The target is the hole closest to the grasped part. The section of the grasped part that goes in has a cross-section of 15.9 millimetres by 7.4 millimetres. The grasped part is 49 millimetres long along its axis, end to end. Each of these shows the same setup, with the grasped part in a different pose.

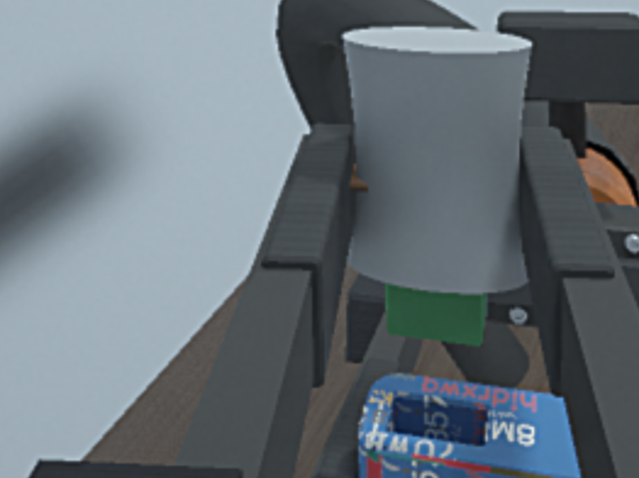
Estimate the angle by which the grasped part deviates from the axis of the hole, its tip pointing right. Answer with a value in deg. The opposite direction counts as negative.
0.0

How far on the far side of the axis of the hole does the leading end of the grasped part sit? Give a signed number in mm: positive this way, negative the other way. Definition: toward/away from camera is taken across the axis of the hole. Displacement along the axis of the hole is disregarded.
-0.1

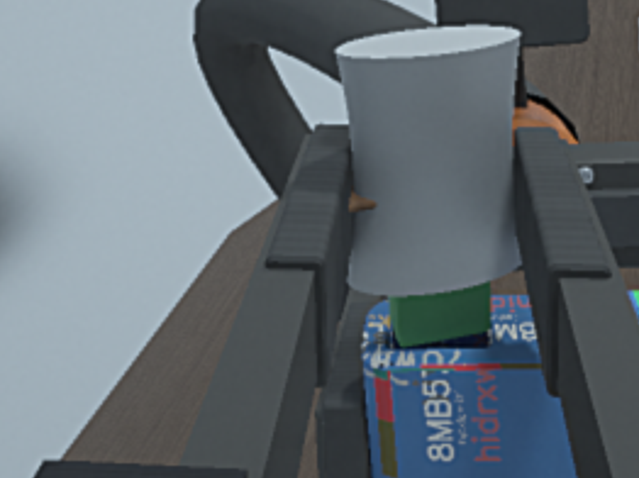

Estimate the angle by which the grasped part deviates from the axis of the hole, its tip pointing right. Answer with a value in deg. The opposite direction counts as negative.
-1.8

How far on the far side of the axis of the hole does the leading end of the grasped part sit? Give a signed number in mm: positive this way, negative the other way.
-0.1

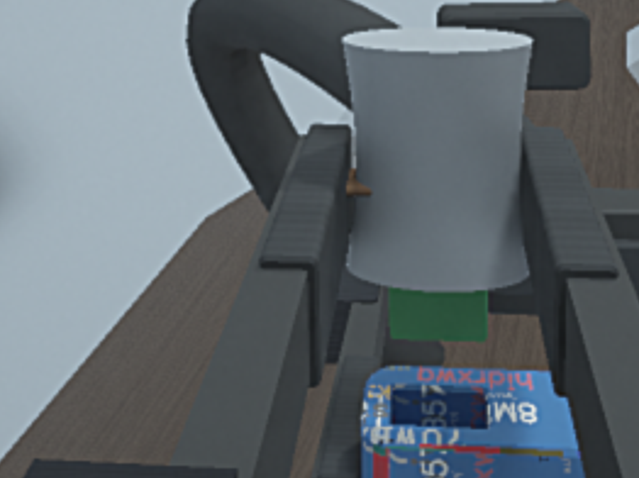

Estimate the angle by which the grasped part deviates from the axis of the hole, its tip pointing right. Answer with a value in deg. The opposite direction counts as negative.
0.0

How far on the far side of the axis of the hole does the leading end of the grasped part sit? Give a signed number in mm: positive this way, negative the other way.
0.0

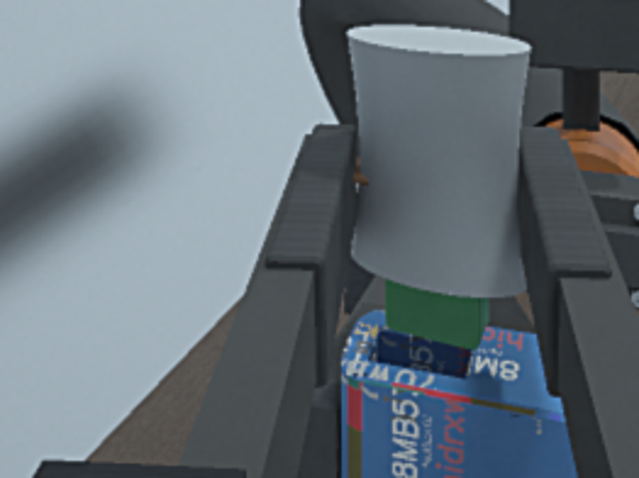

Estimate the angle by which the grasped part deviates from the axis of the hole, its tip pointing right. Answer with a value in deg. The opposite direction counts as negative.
1.0

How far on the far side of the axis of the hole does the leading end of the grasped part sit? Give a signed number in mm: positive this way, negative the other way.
-0.2

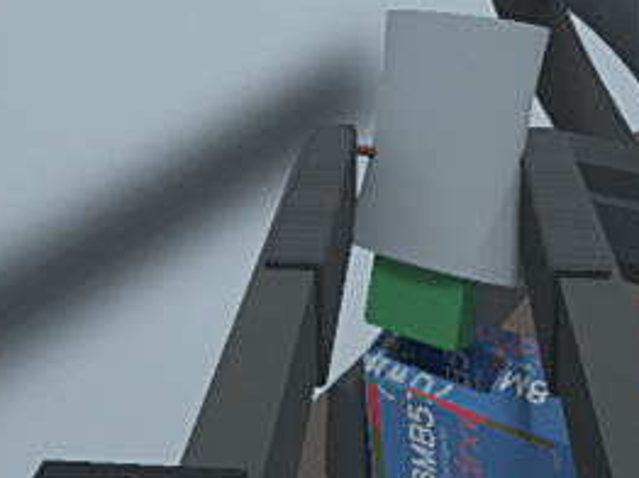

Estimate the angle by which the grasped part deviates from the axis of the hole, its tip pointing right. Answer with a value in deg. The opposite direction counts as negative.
-13.1

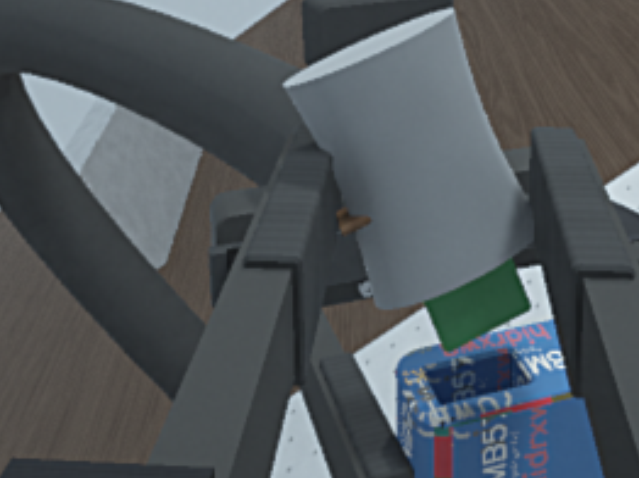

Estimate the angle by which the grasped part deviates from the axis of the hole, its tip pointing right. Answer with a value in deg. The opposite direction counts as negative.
21.9

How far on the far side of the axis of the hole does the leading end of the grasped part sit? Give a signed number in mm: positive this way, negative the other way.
-2.3

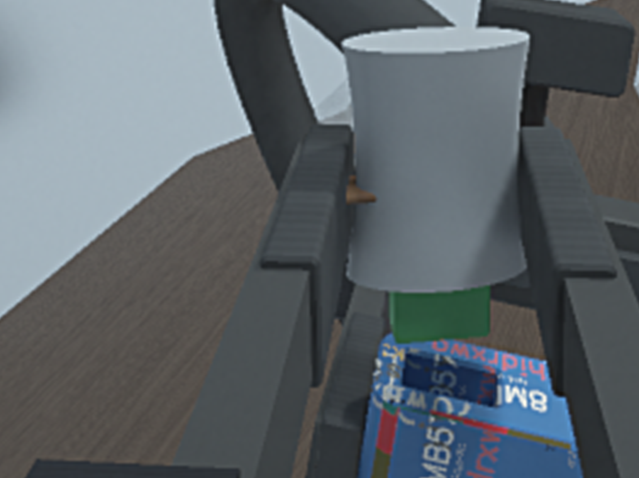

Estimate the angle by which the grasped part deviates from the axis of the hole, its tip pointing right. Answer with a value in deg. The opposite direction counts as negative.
9.5

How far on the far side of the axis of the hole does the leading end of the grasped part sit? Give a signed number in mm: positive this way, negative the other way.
-2.1

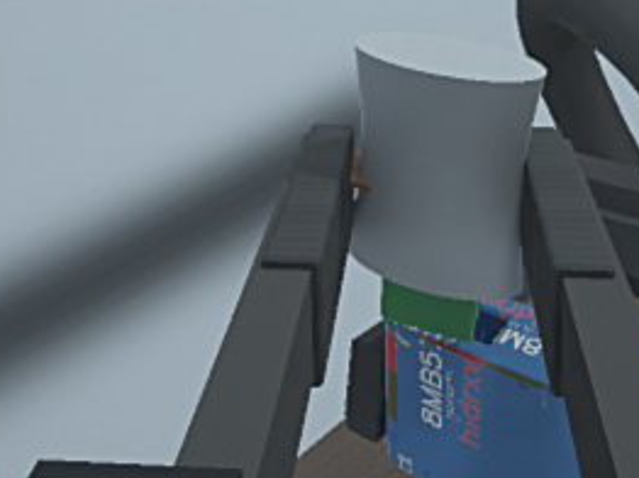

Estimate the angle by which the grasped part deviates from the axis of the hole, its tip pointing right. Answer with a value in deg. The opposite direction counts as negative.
-3.7

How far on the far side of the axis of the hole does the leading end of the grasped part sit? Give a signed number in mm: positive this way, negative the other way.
-7.7
